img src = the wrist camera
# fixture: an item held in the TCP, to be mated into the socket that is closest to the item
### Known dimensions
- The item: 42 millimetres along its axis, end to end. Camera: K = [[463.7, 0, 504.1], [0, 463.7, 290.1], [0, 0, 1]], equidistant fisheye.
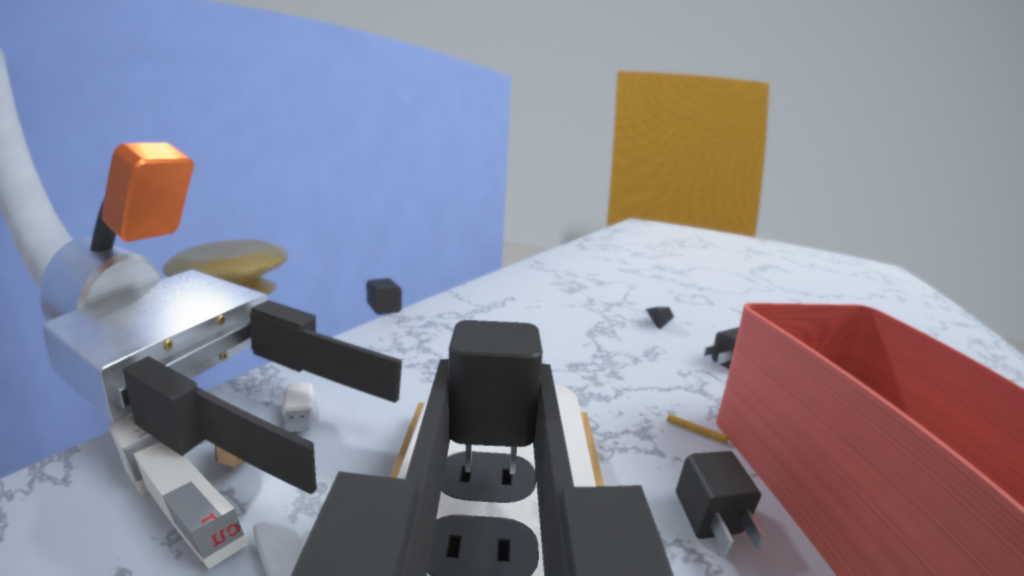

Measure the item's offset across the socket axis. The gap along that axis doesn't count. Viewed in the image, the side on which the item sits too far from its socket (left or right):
Right

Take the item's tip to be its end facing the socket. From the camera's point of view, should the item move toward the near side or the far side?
Toward the far side.

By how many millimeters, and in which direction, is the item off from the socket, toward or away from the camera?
5 mm toward the camera
